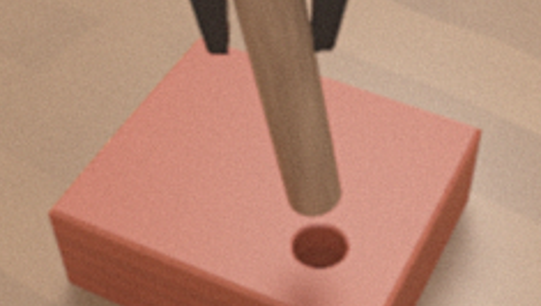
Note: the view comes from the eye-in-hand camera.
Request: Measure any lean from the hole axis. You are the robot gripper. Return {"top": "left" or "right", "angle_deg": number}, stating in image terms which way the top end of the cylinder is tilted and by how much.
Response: {"top": "left", "angle_deg": 7.7}
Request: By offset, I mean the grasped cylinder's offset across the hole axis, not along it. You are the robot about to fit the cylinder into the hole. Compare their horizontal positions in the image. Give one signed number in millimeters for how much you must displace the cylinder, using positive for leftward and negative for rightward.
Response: -1 mm
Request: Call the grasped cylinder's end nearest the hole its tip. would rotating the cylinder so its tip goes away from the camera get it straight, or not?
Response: no
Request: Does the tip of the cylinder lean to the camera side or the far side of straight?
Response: It leans to the far side, by 8.1°.
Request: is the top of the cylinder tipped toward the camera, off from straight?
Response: yes
